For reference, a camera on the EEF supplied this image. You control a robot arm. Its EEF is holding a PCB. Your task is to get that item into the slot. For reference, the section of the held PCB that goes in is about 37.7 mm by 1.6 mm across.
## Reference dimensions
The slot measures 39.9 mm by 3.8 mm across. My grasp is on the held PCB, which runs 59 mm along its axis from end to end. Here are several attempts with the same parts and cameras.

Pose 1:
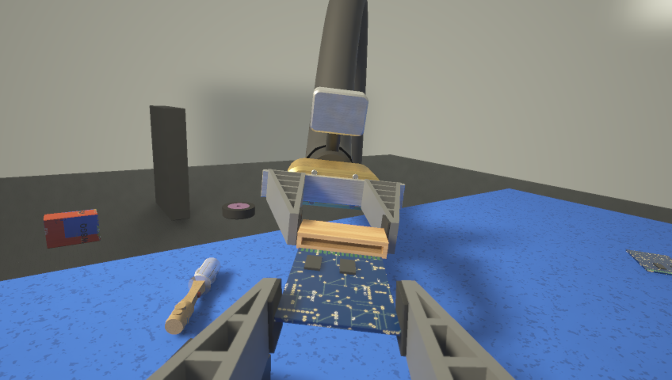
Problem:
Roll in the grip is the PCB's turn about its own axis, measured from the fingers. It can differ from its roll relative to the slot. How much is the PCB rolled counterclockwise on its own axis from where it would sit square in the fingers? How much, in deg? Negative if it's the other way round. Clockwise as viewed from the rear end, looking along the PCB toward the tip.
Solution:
-6
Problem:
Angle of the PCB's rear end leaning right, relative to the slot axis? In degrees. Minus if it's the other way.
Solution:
0
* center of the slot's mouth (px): (342, 245)
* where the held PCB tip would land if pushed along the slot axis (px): (340, 244)
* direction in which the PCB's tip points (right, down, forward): [0.02, -0.19, 0.98]
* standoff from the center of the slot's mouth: 12.6 mm

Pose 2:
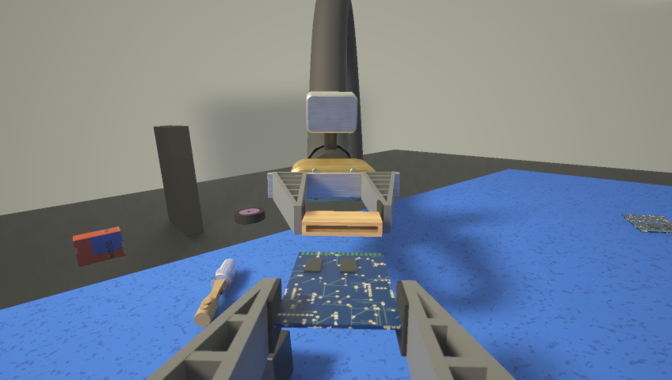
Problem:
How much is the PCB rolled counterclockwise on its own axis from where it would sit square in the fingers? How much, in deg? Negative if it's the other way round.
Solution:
0
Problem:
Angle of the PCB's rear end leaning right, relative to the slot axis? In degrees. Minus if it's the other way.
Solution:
0
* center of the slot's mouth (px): (342, 229)
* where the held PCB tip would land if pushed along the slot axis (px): (342, 229)
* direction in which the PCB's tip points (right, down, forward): [0.03, -0.19, 0.98]
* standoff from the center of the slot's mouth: 37.2 mm

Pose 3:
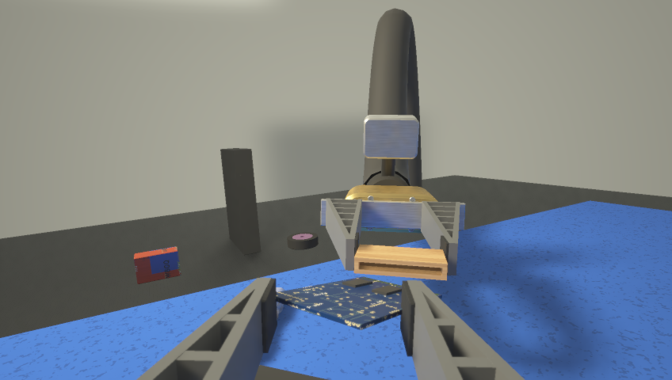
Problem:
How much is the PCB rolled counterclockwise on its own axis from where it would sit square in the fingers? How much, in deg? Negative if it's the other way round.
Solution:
-6
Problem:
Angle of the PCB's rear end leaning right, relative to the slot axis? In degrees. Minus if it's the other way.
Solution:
-27
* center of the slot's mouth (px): (399, 268)
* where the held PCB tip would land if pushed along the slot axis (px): (400, 270)
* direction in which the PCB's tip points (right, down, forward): [0.61, 0.10, 0.79]
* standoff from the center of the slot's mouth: 20.4 mm

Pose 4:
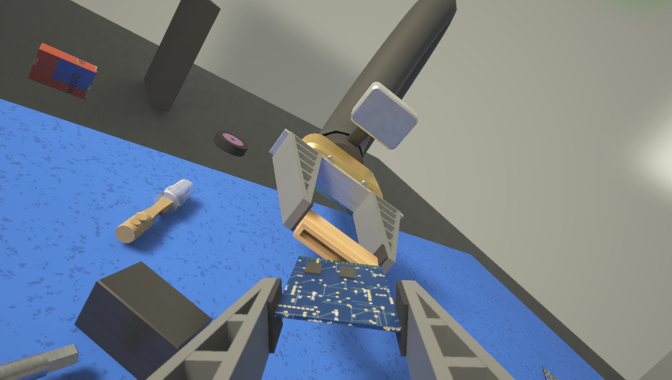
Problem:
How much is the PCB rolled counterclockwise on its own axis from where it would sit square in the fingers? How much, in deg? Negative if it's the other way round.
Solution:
-6
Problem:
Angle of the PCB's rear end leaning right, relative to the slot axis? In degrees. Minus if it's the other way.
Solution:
1
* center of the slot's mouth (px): (336, 257)
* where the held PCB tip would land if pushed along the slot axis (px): (340, 259)
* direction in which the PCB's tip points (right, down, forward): [0.02, -0.09, 1.00]
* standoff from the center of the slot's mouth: 3.0 mm

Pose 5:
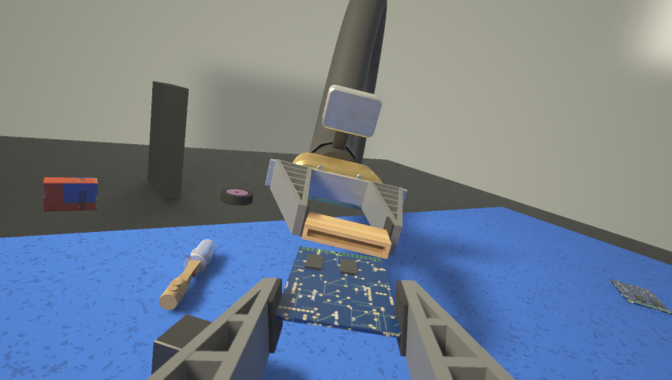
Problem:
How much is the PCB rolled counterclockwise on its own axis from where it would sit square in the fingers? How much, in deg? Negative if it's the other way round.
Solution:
-8
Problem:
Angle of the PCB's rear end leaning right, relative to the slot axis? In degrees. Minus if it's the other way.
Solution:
0
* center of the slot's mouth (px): (346, 241)
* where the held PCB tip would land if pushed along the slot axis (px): (341, 240)
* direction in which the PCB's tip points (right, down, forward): [0.03, -0.19, 0.98]
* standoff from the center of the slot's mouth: 17.8 mm

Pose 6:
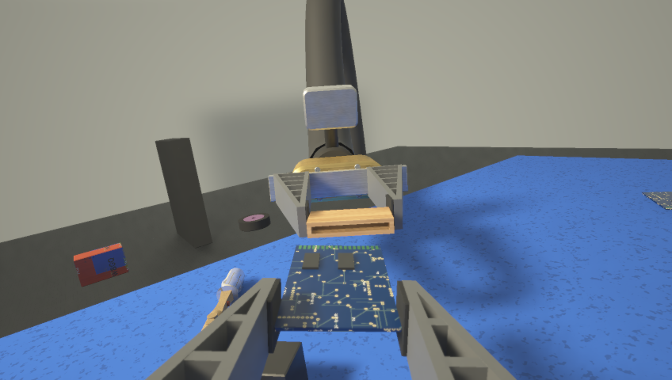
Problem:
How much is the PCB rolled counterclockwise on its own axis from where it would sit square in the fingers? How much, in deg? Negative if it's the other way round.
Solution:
0
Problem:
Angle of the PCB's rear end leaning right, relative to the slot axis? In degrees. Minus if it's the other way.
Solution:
1
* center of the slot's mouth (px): (350, 228)
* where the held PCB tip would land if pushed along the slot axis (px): (339, 231)
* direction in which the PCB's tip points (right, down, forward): [0.00, -0.26, 0.97]
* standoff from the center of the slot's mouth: 22.3 mm
